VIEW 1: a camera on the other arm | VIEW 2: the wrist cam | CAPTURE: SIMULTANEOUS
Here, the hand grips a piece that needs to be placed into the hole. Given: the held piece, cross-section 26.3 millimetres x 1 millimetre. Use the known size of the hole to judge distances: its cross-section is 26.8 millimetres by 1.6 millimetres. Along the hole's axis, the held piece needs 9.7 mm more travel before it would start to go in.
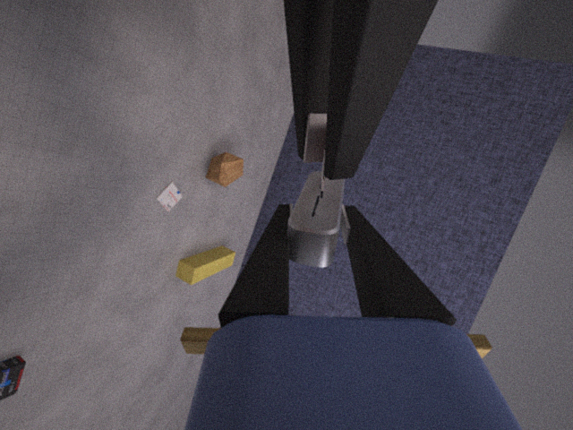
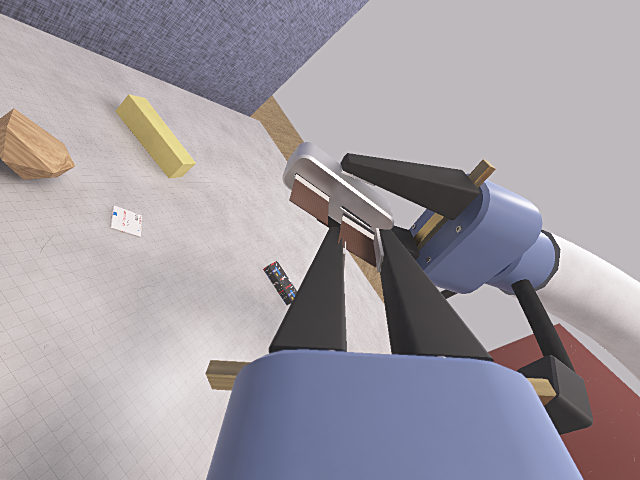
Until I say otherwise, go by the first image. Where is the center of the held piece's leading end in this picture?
(321, 190)

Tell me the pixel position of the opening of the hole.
(315, 205)

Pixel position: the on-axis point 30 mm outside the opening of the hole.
(321, 155)

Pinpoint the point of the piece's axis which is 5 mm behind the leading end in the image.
(322, 182)

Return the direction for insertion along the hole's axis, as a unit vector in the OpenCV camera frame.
[-0.04, 0.86, 0.51]

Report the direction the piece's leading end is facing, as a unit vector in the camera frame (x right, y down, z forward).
[-0.07, 0.92, 0.40]

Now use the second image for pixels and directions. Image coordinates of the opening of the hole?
(356, 217)

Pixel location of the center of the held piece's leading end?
(359, 223)

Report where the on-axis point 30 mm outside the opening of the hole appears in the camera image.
(359, 245)

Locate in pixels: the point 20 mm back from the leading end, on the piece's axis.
(358, 240)

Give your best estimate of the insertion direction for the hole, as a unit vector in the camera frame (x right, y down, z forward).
[0.05, -0.62, 0.78]

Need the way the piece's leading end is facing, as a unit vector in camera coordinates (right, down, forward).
[0.15, -0.55, 0.82]

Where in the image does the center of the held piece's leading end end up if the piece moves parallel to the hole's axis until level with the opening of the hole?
(358, 215)

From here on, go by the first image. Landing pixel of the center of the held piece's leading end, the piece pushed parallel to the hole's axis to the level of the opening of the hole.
(319, 205)

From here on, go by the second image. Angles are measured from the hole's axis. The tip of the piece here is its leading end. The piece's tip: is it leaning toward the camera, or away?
away

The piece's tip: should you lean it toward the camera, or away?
toward

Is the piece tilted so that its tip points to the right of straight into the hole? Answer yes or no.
yes

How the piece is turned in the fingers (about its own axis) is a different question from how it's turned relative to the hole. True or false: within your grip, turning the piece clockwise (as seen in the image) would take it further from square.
True

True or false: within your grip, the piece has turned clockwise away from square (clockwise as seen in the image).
True

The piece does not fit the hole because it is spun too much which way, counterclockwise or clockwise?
counterclockwise

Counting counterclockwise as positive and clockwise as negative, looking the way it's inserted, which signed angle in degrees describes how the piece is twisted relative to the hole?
6.0°
